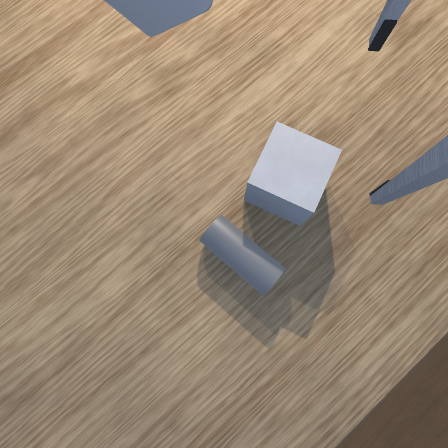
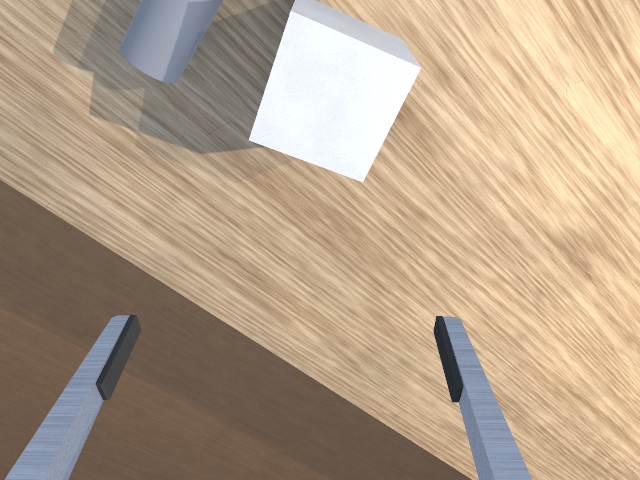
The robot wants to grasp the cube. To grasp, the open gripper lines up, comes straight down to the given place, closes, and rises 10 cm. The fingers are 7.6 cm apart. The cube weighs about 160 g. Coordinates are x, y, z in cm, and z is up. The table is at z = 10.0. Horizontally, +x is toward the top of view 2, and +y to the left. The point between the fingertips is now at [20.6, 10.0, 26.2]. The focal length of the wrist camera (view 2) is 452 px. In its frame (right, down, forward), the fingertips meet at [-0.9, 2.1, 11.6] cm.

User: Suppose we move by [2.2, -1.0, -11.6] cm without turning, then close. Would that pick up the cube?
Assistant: Yes

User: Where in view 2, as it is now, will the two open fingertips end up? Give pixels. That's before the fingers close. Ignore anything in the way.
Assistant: [240, 97] and [413, 96]
